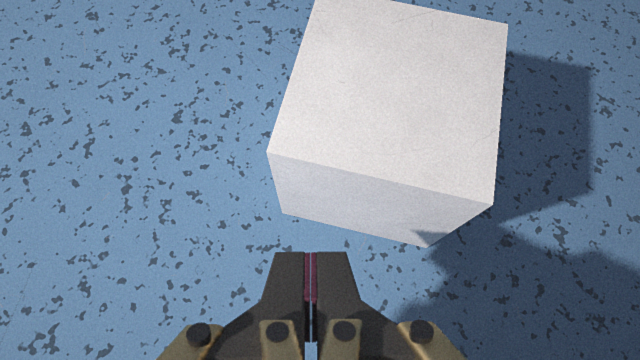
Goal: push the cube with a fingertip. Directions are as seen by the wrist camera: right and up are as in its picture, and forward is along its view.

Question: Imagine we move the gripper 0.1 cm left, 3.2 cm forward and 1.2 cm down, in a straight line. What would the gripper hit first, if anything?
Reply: Nothing

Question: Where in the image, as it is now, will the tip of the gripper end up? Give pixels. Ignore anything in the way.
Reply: (310, 285)
